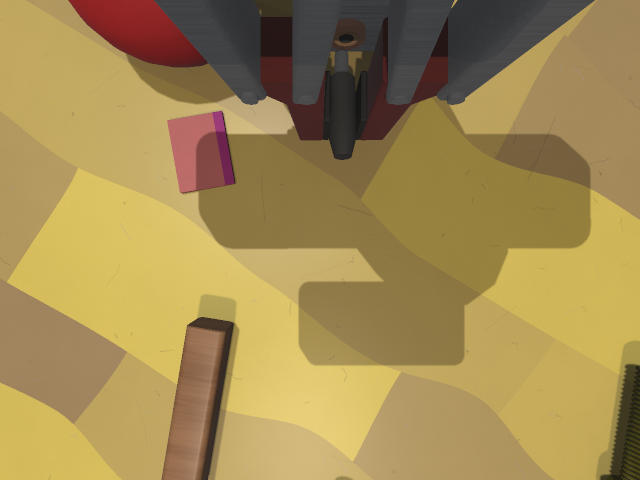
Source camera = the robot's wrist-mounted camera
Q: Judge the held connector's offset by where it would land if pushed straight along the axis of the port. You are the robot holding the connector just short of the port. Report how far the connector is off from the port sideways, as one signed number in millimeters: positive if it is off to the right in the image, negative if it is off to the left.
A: -1.9 mm
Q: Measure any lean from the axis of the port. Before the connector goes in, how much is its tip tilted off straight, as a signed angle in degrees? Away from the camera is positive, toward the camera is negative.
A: +5°
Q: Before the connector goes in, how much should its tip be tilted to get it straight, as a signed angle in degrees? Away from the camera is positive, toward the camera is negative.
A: -5°
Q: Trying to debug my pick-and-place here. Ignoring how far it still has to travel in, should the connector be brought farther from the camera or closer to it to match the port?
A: Closer
